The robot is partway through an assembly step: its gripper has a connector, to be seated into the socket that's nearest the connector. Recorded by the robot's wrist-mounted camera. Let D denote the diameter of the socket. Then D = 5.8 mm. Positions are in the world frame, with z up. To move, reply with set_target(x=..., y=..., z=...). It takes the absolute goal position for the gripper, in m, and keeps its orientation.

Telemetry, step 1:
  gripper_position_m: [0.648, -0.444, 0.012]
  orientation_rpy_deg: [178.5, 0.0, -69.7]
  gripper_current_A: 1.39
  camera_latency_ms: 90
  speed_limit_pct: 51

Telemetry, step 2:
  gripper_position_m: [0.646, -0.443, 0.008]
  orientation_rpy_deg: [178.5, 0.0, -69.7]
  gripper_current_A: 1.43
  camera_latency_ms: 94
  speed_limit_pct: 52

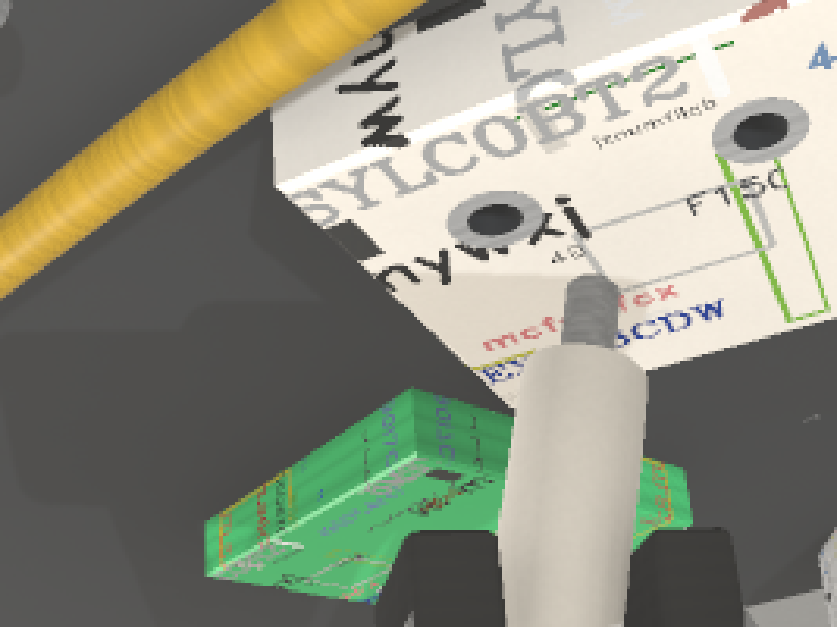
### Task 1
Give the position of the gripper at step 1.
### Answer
[0.648, -0.444, 0.012]
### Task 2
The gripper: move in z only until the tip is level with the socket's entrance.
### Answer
set_target(x=0.646, y=-0.443, z=0.001)
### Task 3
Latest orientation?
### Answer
[178.5, 0.0, -69.7]
